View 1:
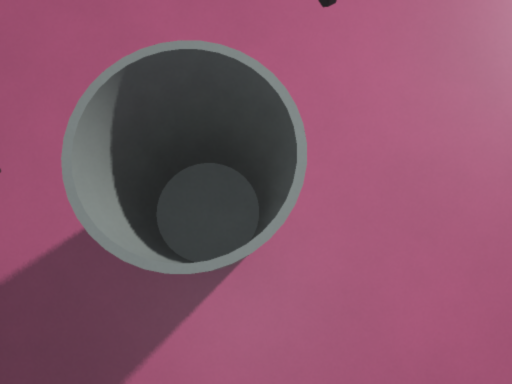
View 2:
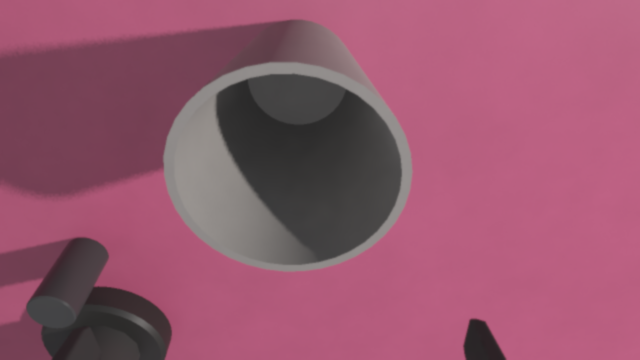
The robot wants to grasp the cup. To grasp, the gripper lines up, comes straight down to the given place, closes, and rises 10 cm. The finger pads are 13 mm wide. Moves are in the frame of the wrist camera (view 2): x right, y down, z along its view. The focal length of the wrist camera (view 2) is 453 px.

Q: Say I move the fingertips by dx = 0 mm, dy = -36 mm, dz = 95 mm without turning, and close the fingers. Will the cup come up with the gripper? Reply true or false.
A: true
